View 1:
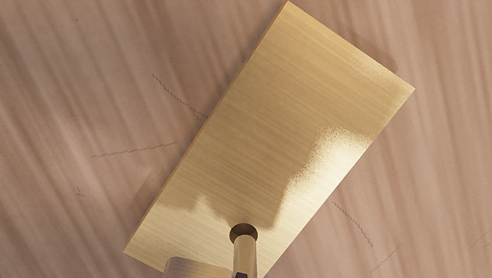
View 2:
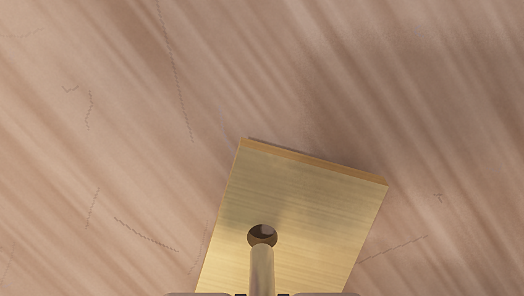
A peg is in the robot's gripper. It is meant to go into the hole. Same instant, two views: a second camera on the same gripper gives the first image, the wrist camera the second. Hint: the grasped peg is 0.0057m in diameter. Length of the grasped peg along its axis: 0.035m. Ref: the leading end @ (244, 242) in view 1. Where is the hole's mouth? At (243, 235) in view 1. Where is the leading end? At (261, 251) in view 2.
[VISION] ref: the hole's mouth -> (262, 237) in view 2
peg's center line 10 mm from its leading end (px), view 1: (245, 266)
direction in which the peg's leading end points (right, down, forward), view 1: [0.00, -0.36, 0.93]
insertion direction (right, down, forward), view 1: [0.00, -0.36, 0.93]
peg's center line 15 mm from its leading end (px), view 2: (261, 291)
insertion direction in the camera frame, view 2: [0.00, -0.38, 0.92]
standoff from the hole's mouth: 4.6 mm
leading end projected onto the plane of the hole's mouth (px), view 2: (261, 240)
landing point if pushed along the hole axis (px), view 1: (244, 232)
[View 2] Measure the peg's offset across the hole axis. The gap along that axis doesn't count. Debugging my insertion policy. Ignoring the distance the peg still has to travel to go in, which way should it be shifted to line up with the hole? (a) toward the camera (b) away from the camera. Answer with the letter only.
a
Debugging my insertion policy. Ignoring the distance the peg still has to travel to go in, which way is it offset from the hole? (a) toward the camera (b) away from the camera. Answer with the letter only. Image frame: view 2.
b
